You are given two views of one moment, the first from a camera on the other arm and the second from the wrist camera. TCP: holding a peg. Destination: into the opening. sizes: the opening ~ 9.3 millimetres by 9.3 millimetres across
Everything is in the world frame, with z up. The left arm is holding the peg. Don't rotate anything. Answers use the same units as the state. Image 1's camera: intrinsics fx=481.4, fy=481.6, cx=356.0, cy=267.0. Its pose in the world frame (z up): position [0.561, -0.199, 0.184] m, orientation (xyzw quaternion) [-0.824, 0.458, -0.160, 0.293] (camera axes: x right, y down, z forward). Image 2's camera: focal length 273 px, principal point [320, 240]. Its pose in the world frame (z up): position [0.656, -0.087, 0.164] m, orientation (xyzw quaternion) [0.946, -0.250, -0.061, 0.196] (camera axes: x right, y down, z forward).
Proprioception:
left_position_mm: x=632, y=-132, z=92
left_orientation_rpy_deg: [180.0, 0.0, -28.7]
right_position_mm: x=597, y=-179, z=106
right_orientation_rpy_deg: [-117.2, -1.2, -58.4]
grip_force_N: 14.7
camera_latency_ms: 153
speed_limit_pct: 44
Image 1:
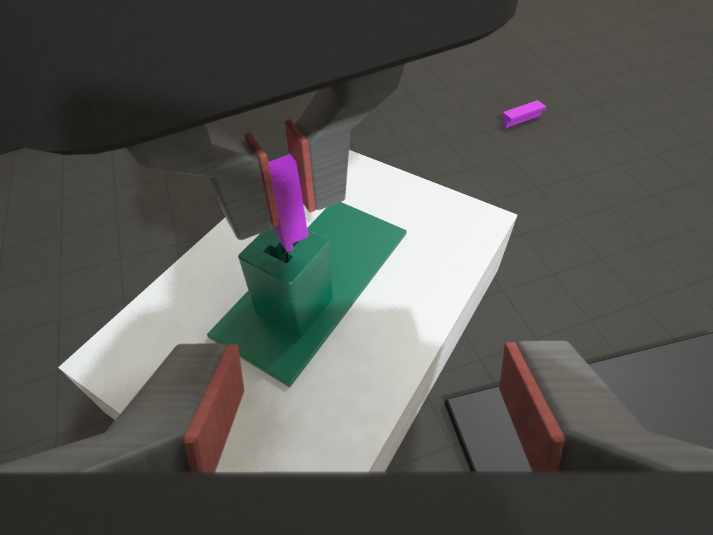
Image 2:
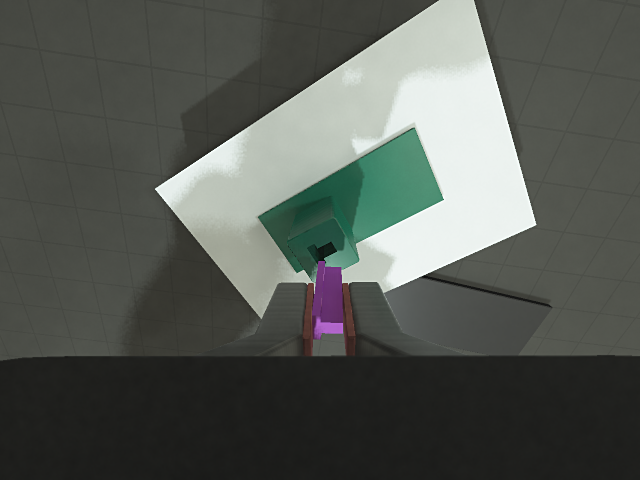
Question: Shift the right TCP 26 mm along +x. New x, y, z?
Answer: x=623, y=-179, z=106
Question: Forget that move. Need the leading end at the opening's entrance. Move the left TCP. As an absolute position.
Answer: x=632, y=-127, z=85
